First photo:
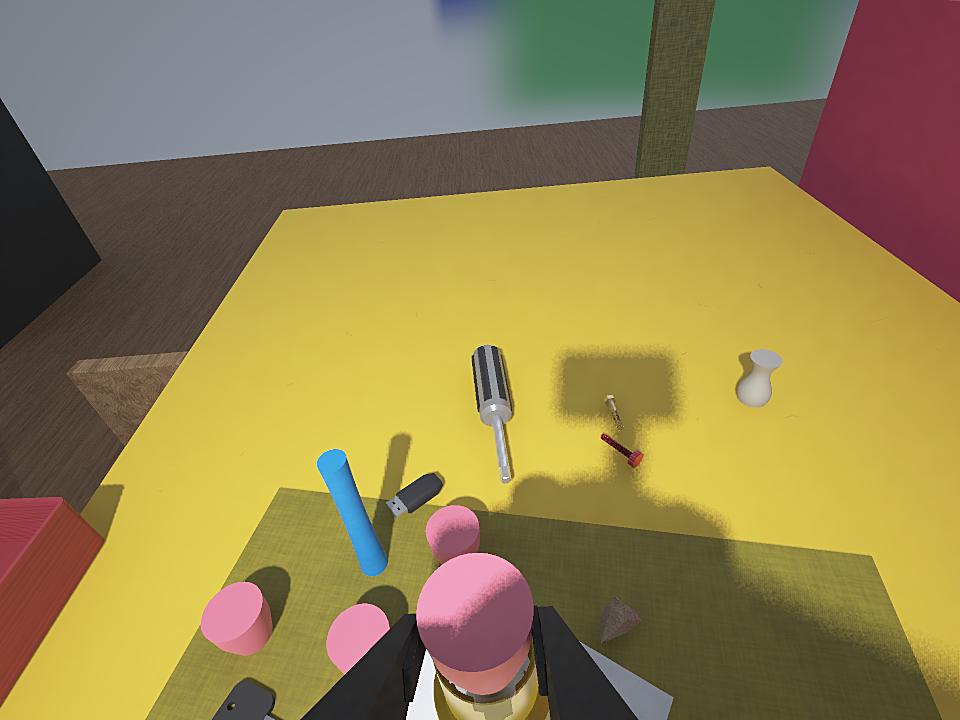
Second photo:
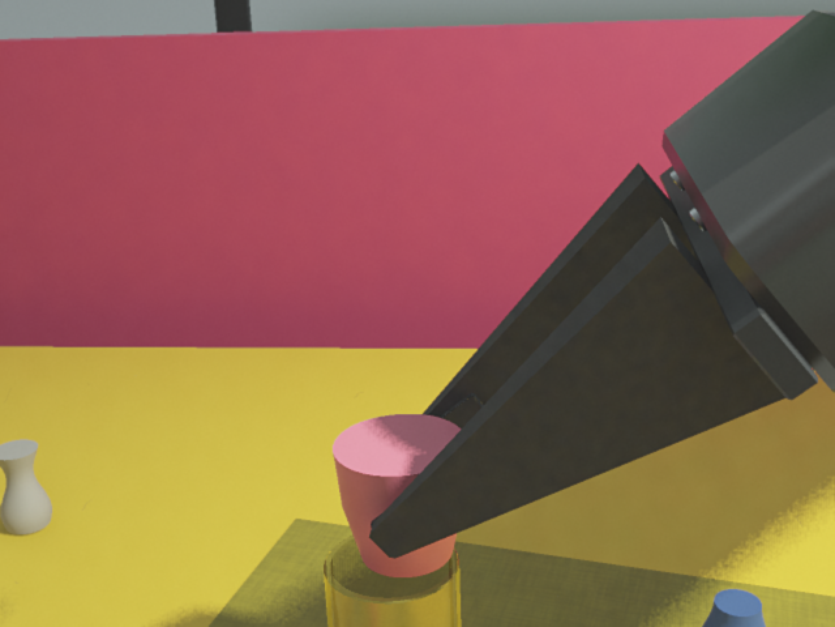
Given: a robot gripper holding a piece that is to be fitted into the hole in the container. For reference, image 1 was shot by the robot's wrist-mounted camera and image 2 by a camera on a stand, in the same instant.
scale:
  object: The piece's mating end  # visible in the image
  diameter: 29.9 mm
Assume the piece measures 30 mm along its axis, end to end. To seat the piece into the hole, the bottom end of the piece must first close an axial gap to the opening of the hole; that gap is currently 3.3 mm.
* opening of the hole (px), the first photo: (484, 643)
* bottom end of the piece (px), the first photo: (483, 652)
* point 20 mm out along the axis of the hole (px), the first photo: (479, 615)
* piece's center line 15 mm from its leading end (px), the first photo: (479, 631)
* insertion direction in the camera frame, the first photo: [0.08, 0.77, 0.64]
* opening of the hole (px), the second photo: (391, 561)
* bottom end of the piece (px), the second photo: (407, 550)
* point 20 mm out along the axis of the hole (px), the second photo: (387, 490)
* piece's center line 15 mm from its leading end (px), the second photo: (403, 497)
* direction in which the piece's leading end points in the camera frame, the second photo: [0.06, 0.94, 0.35]
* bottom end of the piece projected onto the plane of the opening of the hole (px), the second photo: (407, 562)
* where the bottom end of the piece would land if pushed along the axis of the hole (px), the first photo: (484, 657)
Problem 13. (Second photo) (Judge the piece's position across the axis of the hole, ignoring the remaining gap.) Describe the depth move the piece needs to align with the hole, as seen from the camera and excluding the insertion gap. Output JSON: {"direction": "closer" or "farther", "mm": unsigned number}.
{"direction": "farther", "mm": 1}
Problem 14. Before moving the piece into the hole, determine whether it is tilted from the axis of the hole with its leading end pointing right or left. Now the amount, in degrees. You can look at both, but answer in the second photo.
1° right
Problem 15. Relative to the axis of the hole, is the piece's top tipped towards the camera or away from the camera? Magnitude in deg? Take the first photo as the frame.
1° away
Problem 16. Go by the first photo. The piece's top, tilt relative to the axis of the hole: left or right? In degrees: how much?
0°
